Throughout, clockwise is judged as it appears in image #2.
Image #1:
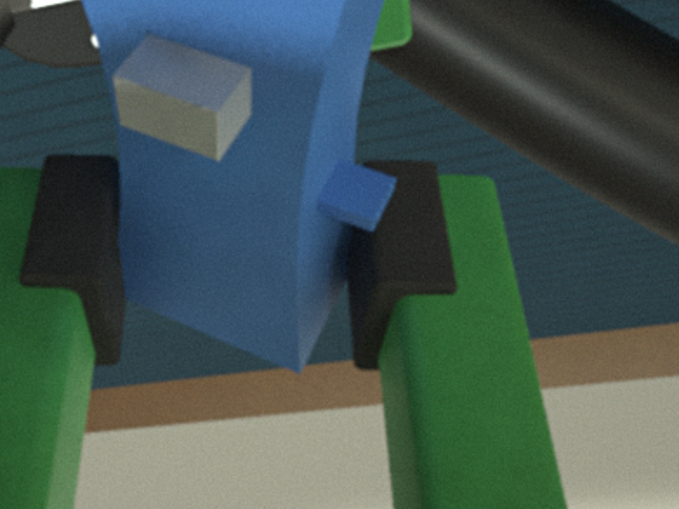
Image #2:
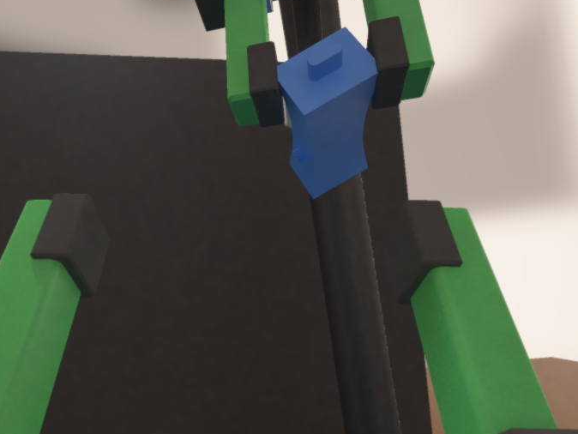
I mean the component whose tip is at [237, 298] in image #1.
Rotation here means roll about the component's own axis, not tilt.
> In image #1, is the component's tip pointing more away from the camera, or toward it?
Away
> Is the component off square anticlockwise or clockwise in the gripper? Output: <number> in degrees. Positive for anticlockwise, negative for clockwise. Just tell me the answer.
25
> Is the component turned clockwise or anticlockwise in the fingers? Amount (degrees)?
25 degrees anticlockwise
